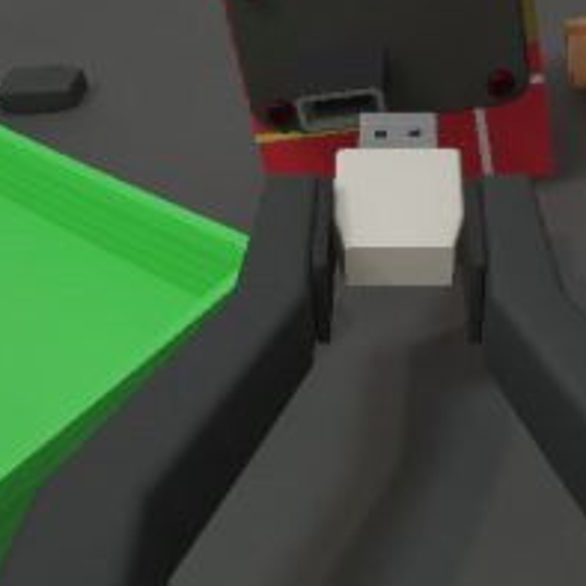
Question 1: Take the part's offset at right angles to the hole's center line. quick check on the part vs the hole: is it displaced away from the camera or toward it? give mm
toward the camera, 2 mm
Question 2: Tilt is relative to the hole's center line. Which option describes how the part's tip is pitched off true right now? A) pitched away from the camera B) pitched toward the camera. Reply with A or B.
B
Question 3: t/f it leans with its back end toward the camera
false
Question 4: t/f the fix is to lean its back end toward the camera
true
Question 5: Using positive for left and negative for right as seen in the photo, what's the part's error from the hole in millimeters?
-9 mm
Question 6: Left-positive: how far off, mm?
-9 mm
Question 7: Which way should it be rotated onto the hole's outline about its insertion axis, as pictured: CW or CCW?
CCW
